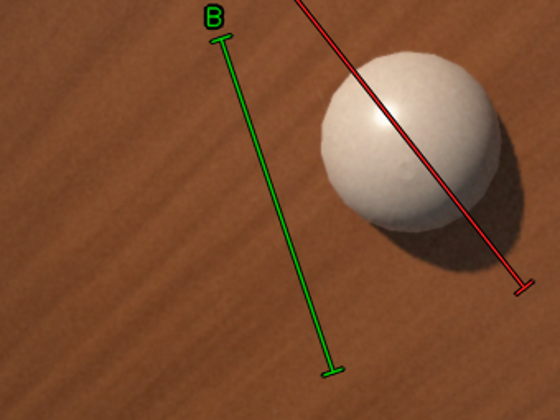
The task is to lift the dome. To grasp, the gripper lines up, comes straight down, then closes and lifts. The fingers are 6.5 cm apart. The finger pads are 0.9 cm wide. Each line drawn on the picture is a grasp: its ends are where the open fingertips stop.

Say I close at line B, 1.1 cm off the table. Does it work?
No
